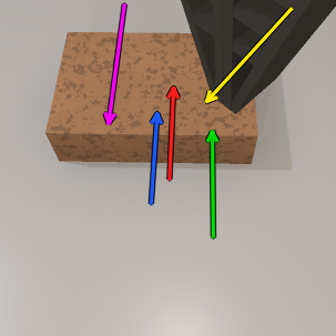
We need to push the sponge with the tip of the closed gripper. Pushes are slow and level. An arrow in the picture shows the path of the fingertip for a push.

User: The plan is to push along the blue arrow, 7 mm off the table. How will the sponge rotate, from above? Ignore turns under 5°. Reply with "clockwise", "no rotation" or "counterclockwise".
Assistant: no rotation
